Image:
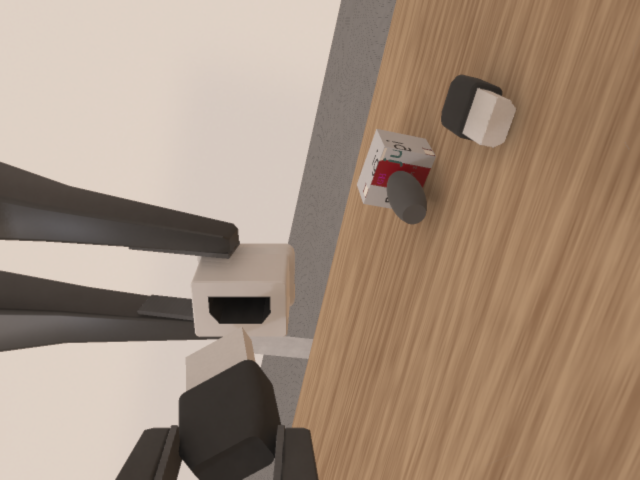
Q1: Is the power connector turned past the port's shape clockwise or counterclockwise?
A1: counterclockwise
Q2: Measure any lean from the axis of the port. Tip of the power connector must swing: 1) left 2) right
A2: 2
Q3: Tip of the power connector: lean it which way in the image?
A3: Right
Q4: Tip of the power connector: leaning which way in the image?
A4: Left
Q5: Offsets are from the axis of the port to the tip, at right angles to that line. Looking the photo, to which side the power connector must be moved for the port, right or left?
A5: Right
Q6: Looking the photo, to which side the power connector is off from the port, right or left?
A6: Left
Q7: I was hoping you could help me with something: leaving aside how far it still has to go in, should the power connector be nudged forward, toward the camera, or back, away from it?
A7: forward
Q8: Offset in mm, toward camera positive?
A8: -7.2 mm
